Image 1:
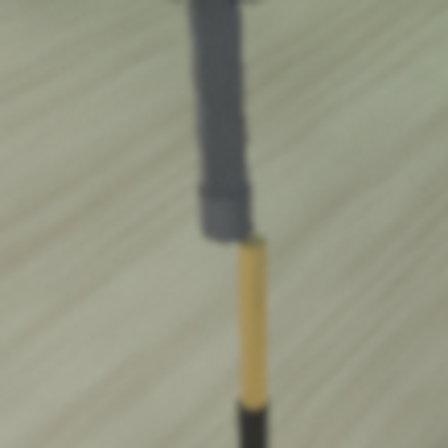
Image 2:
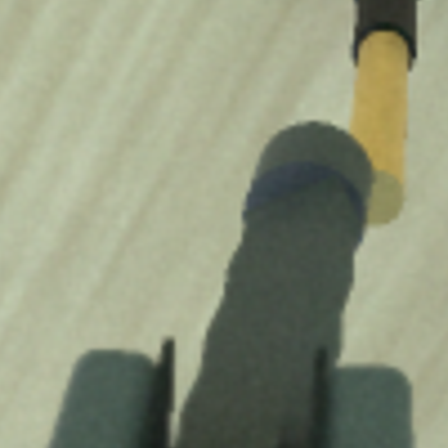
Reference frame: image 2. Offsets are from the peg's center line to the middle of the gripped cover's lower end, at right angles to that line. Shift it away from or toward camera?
Away
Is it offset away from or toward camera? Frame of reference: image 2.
Toward
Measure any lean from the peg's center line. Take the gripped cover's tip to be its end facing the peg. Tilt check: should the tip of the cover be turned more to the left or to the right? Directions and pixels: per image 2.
left
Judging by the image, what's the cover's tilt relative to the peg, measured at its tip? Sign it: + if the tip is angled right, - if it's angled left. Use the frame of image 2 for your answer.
2°
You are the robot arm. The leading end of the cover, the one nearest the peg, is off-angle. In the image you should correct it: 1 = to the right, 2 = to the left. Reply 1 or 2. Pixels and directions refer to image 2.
2
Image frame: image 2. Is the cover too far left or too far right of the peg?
left
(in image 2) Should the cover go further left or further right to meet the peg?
right
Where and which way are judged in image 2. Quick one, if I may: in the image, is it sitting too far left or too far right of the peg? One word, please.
left
